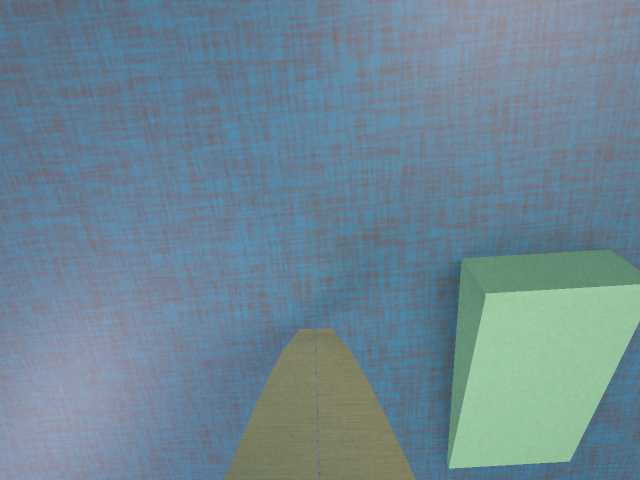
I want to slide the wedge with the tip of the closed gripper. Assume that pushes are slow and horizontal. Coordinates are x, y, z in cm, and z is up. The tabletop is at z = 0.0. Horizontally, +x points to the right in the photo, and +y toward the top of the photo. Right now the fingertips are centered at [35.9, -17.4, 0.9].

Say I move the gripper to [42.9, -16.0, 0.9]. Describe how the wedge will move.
It slides, and turns clockwise by about 25° (seen from above).
